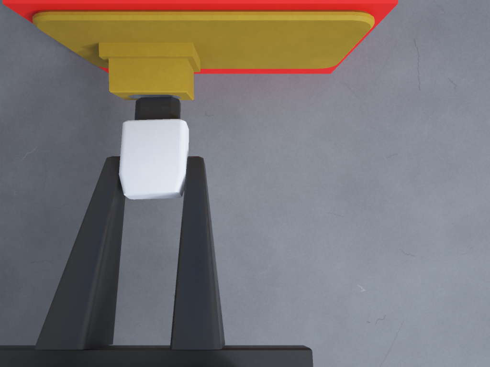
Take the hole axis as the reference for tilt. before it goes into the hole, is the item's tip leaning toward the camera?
no
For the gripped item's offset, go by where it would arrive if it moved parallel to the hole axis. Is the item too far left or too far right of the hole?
right
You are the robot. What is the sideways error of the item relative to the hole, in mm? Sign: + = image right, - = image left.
+1 mm
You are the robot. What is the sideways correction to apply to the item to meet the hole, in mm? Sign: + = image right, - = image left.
-1 mm
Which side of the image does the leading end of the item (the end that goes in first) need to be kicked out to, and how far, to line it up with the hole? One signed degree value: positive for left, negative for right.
3°
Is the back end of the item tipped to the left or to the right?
left
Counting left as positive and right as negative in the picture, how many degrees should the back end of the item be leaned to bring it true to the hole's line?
-3°
